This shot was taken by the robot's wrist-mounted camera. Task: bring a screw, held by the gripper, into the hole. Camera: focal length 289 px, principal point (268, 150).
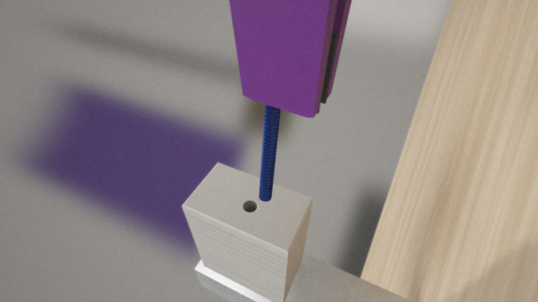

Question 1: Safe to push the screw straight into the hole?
Not yet. Tilt the screw's tail end 4.5° left and 8.2° closer to the camera, pivoting on its tip. Shift the screw 4.8 mm left and 2.7 mm farther from the camera. Then guide it straight in.
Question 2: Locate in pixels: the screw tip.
(265, 197)
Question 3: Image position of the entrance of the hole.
(250, 205)
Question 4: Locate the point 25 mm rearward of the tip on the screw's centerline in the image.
(271, 126)
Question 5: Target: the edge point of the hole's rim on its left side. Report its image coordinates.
(243, 206)
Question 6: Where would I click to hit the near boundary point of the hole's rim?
(250, 211)
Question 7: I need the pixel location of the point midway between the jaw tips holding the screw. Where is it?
(287, 97)
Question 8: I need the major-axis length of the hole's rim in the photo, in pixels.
14 px
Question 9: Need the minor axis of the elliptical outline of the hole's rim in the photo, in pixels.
12 px
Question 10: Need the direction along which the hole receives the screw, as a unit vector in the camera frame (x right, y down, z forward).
[0.00, 0.71, 0.70]
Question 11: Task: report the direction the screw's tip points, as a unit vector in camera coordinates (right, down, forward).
[-0.07, 0.81, 0.59]
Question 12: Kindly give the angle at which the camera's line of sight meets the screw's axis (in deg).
44.7°
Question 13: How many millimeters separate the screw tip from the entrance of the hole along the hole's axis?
7.8 mm
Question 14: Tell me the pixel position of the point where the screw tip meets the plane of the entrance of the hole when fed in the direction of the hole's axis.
(265, 212)
